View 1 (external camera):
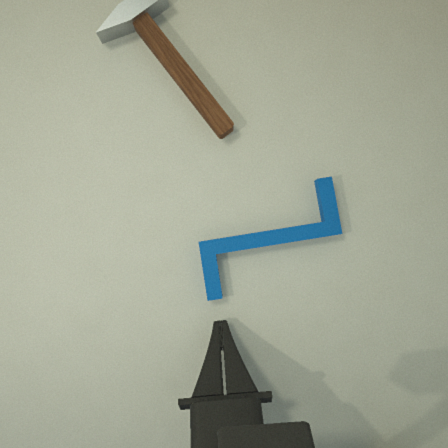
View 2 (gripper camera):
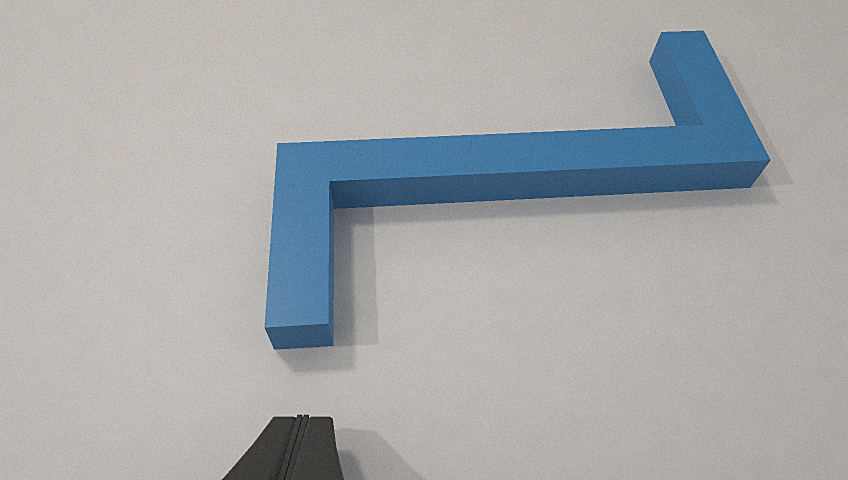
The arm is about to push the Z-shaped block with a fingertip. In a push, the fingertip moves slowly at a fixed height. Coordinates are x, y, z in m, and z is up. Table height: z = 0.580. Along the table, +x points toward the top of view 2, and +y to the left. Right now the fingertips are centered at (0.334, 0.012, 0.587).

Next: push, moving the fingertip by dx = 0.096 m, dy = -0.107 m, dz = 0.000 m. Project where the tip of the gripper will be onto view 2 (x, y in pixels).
(656, 145)

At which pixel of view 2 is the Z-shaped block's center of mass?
(521, 166)

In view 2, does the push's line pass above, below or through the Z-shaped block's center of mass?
Below it

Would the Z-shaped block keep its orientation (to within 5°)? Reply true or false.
false
